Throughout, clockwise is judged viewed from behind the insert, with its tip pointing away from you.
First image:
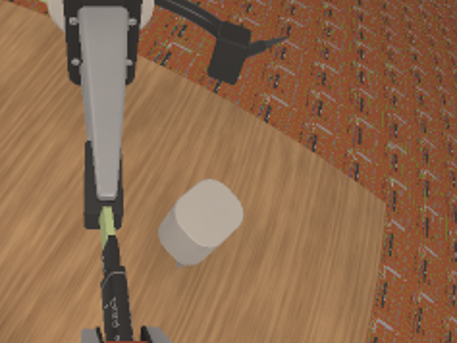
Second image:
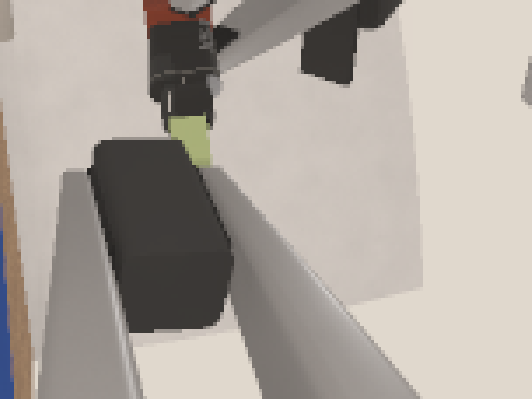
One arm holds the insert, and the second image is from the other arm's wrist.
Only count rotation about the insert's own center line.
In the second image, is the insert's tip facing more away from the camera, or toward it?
toward
